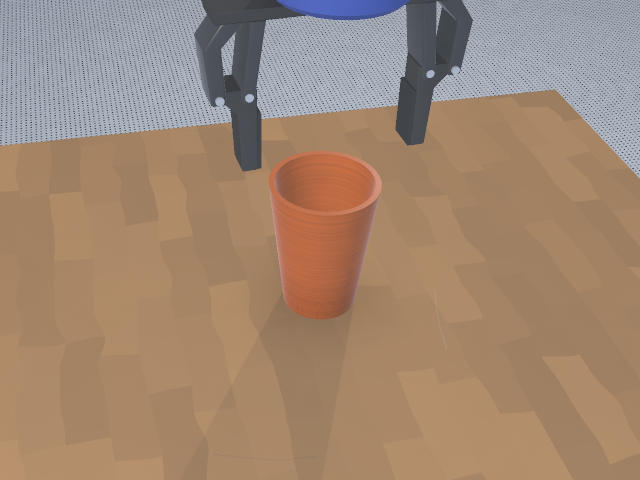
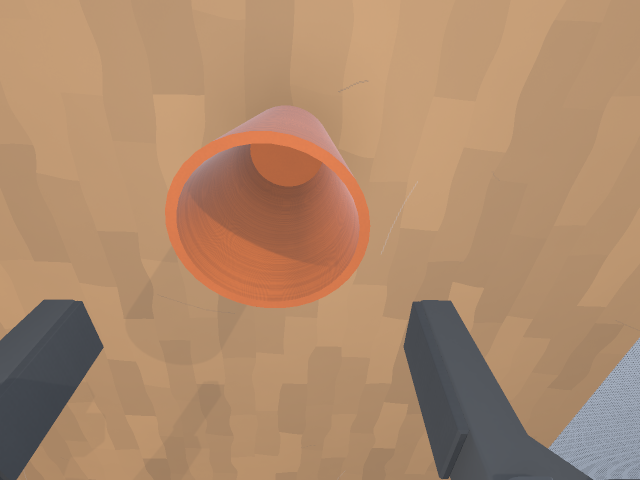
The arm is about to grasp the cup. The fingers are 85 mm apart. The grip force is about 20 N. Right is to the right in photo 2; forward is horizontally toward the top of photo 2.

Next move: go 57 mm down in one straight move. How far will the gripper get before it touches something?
All the way
